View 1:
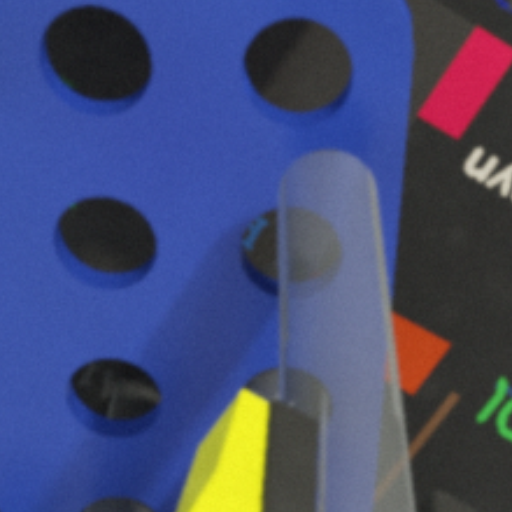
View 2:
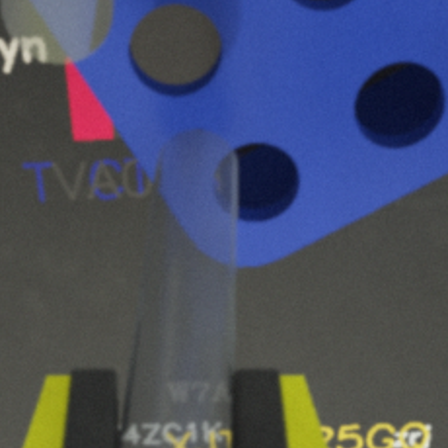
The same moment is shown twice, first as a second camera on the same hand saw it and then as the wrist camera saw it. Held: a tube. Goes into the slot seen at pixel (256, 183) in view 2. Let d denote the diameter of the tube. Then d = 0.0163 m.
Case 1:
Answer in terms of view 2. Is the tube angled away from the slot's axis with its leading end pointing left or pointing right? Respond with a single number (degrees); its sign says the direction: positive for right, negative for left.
3
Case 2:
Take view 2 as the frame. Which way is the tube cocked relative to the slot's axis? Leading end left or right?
Right
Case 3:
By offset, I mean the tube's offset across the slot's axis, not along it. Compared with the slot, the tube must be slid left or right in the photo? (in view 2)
Right
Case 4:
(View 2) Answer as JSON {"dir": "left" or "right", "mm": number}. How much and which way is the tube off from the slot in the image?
{"dir": "left", "mm": 11.9}
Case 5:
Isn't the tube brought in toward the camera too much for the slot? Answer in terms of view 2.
Yes
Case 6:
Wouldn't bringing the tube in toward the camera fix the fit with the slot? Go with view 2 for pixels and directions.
No
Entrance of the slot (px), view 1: (297, 73)
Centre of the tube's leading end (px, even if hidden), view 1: (327, 193)
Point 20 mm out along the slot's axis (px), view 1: (293, 122)
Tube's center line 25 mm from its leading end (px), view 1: (332, 269)
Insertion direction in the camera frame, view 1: [0.00, -0.63, 0.78]
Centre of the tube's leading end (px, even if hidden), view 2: (197, 165)
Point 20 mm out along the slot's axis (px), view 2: (261, 230)
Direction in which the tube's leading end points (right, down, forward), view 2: [0.05, -0.63, 0.77]
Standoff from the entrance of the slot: 12.1 mm
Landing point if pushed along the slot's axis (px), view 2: (196, 139)
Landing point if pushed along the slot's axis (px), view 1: (328, 161)
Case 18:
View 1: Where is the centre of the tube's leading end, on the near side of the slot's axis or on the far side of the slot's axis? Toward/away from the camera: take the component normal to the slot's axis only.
Far side
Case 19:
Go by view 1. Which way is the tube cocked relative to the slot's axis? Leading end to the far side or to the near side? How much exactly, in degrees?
1° to the near side
